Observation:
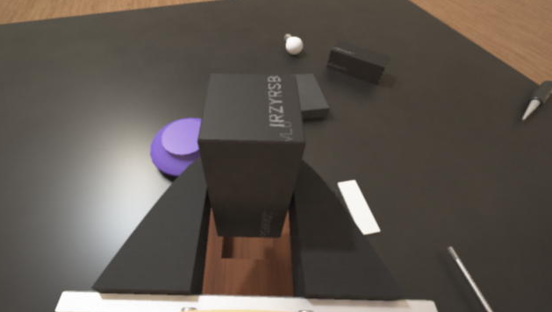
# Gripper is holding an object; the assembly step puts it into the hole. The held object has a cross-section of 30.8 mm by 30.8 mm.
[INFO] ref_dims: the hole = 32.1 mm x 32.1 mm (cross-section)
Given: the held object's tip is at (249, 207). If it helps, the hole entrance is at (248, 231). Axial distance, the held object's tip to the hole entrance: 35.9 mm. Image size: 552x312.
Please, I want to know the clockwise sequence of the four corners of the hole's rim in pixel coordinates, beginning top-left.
(225, 206), (273, 208), (275, 259), (221, 258)
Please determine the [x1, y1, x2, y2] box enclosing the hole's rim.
[221, 206, 275, 259]
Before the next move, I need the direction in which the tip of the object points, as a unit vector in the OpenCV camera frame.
[-0.01, 0.67, 0.74]
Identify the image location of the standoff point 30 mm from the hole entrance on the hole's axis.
(249, 211)
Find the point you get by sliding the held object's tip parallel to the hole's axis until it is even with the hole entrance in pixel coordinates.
(249, 232)
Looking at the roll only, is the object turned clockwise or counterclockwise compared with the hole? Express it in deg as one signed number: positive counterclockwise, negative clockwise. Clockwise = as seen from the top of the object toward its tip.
0
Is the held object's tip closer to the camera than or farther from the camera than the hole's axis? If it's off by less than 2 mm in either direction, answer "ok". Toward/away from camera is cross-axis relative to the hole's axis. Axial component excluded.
ok
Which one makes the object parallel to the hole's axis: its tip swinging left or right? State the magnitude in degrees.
0°
